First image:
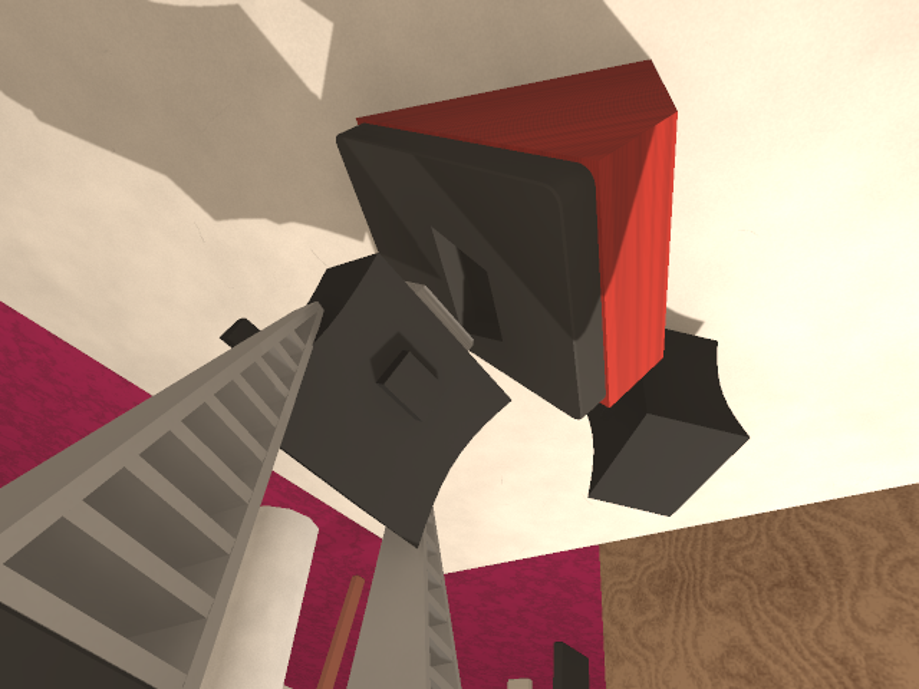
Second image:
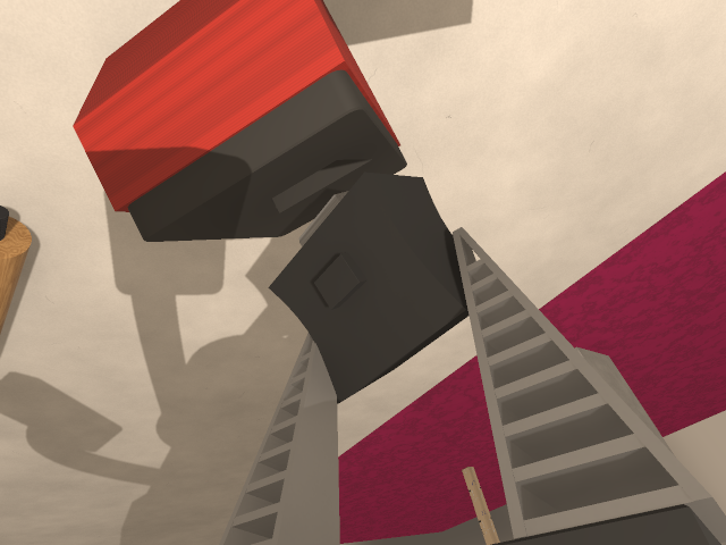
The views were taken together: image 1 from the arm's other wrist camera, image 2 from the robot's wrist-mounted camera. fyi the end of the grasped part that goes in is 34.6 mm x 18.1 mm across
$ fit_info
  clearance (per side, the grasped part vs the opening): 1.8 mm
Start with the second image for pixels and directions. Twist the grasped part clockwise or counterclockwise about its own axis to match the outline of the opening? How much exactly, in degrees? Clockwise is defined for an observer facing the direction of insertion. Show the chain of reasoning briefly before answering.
Across its tip, its midline runs from (308, 245) to (360, 183)
Matched to the opening, that would run from (298, 244) to (369, 186)
So it's rolled about 22° counterclockwise
Answer: clockwise, 22°

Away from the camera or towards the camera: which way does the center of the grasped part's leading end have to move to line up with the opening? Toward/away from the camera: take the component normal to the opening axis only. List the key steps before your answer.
The second image: tip at (333, 216), opening at (314, 183)
The first image: tip at (433, 314), opening at (470, 295)
Let g be the gap along the axis, d the offset away from the second image's camera, and s the offset to the right in the second image
s ≈ 0.6 mm
In the second image it looks 12.3 mm out along the axis: 0.97 g + 0.25 d = 12.3
In the first image it looks -1.5 mm across the axis (down is positive): -0.8 d + 0.59 s = -1.5
Solving: g = 12.1 mm, d = 2.3 mm
Answer: towards

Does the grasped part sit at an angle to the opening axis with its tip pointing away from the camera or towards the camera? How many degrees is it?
away, 15°
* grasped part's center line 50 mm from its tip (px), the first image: (316, 463)
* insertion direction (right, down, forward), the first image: [0.75, -0.54, 0.38]
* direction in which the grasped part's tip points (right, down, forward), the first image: [0.54, -0.74, 0.39]
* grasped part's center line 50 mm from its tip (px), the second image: (418, 340)
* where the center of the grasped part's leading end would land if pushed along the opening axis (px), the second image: (317, 184)
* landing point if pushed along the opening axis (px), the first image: (465, 292)
